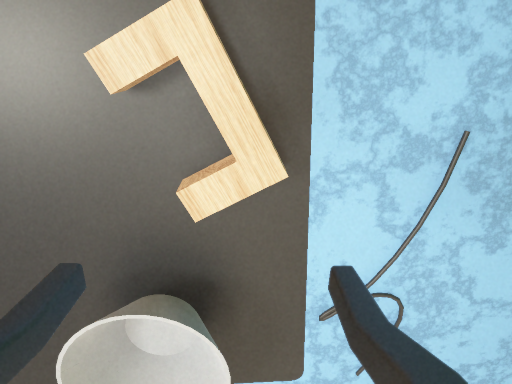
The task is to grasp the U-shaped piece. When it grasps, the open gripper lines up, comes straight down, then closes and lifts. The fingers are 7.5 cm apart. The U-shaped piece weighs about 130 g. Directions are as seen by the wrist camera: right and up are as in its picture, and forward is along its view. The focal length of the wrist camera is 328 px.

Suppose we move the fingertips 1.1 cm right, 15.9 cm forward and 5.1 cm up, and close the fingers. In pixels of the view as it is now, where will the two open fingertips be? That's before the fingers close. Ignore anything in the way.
(204, 159) and (298, 161)

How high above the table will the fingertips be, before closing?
1.5 cm

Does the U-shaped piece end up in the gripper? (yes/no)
yes
